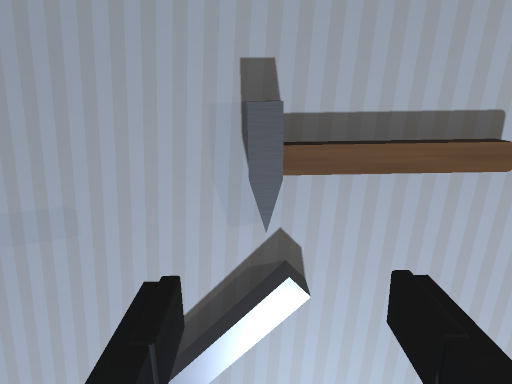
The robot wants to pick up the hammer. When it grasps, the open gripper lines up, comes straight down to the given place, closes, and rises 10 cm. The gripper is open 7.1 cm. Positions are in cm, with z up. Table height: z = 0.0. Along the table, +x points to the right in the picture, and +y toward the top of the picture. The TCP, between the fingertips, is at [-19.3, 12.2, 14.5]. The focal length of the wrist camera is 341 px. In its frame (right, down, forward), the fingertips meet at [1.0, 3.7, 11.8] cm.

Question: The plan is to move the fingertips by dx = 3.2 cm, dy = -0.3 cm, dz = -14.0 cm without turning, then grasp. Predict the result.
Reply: A finger hits the hammer on the way in.

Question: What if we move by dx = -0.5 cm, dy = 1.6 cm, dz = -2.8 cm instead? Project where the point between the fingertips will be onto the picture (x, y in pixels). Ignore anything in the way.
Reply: [268, 226]

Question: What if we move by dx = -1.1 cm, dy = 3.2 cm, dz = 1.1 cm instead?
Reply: [253, 225]

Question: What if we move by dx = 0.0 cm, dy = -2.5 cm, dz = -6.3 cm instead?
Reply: [273, 272]

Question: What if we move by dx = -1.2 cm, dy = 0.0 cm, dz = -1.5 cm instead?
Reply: [251, 277]

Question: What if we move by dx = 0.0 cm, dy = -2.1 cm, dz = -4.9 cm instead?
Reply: [275, 279]

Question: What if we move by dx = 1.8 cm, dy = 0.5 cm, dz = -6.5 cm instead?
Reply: [308, 219]

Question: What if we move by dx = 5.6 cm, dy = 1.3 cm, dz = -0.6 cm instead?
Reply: [442, 255]

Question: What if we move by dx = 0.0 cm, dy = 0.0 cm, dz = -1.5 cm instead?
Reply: [282, 277]
